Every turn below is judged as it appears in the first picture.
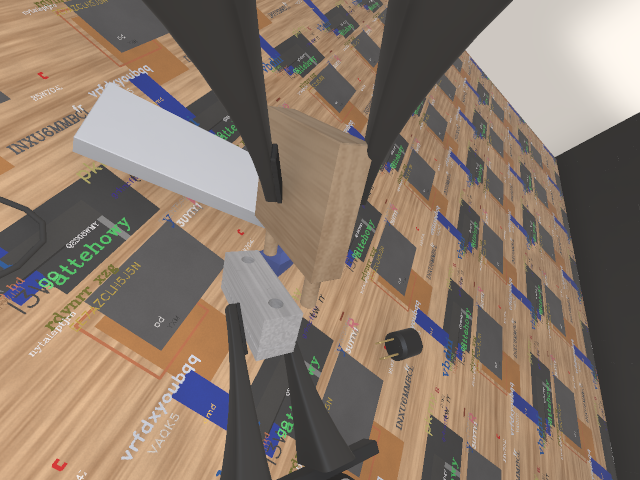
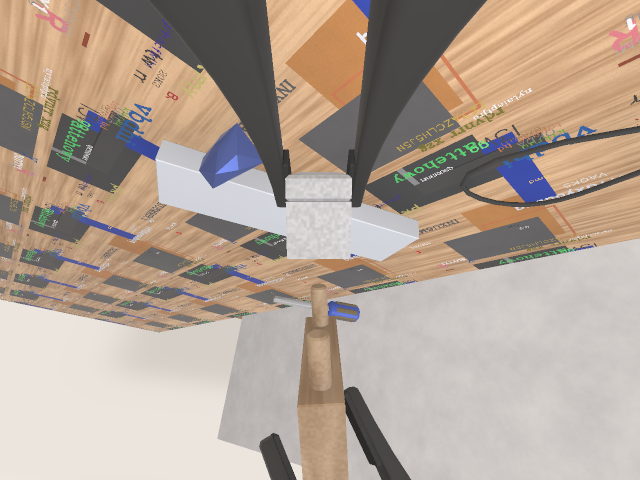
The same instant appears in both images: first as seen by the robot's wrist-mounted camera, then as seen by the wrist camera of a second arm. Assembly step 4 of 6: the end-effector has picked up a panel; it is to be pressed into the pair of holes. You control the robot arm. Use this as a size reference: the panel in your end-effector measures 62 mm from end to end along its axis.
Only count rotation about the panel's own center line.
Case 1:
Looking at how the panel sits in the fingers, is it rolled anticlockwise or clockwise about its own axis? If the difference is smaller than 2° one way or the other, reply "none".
Anticlockwise
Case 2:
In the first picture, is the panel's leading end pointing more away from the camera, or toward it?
Away
